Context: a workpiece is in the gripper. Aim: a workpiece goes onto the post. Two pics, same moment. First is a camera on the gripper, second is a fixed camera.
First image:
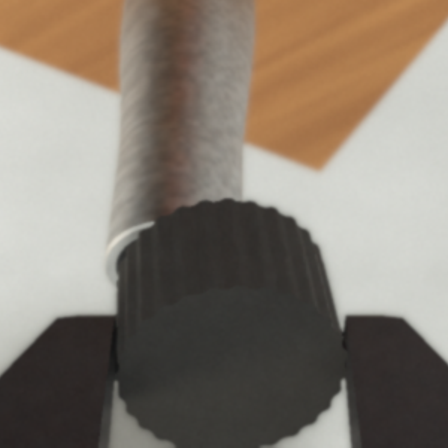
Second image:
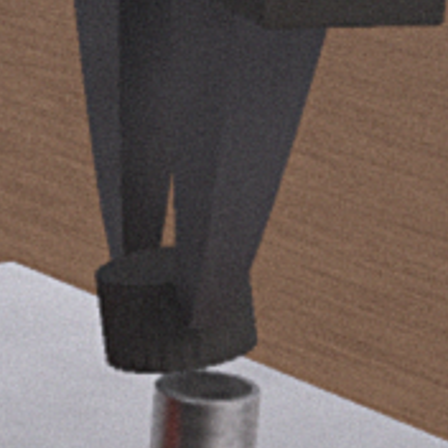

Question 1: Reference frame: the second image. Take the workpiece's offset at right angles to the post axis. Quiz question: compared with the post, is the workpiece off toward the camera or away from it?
Away from it
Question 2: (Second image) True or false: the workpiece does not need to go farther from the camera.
True
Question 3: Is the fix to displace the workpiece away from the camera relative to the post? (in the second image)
No
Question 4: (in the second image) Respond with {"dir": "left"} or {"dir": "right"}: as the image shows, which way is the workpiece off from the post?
{"dir": "left"}
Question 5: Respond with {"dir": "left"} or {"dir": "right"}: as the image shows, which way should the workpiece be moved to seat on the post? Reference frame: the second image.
{"dir": "right"}
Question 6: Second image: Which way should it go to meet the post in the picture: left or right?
Right
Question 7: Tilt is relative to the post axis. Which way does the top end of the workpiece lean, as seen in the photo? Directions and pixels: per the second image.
Left
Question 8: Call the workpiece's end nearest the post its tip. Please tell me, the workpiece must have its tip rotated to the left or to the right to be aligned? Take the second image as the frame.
To the left.
